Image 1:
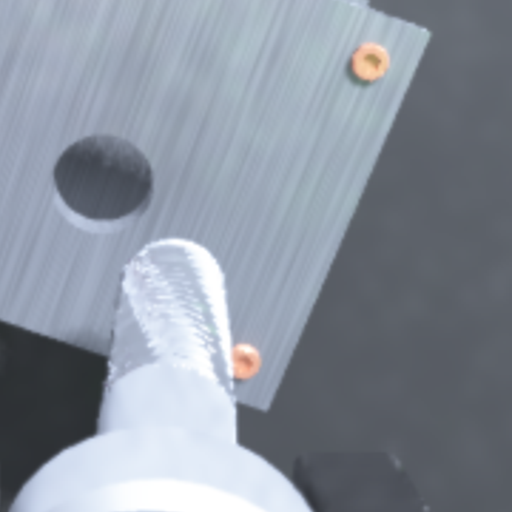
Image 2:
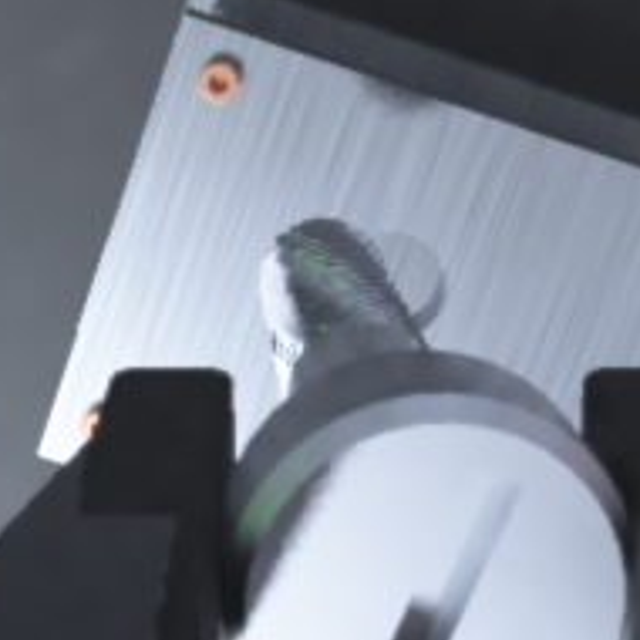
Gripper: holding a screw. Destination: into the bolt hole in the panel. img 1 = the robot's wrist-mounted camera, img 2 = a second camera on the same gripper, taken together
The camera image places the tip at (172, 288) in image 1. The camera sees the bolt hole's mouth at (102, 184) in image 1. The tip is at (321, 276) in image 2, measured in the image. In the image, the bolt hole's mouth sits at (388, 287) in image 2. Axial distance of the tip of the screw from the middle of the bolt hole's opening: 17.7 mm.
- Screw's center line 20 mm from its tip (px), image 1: (169, 363)
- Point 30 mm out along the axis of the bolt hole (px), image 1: (97, 257)
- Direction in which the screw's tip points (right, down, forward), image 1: [0.10, -0.31, 0.94]
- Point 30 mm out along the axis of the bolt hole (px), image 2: (419, 398)
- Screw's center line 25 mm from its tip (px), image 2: (352, 364)
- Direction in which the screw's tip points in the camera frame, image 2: [-0.08, -0.16, 0.98]
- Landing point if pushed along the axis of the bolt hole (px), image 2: (313, 223)
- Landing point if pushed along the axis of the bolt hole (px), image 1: (167, 242)
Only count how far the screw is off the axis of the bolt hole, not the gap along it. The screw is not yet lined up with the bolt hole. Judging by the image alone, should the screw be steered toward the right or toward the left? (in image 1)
Toward the left
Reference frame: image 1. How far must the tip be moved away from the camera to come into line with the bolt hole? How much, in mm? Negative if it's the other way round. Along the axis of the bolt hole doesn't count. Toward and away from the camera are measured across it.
-7.6
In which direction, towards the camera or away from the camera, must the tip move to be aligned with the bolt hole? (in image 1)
Towards
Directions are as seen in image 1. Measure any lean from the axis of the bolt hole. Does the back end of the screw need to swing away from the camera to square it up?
No
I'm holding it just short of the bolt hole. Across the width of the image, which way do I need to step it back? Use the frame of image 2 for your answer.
To the right.
